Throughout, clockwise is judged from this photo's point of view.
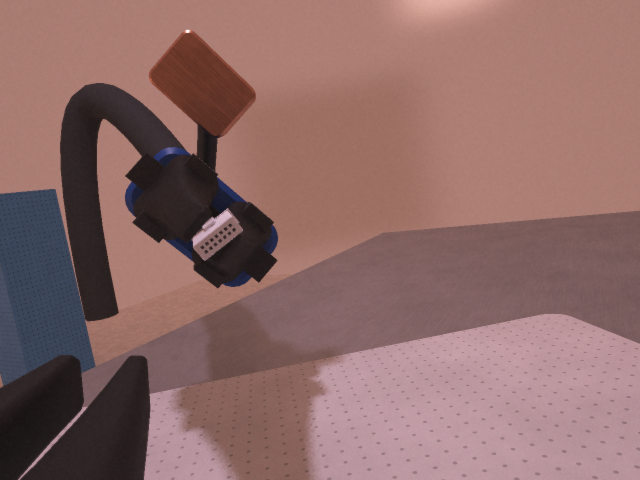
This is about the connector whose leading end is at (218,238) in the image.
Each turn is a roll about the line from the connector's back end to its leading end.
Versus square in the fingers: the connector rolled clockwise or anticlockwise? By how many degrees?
11 degrees clockwise
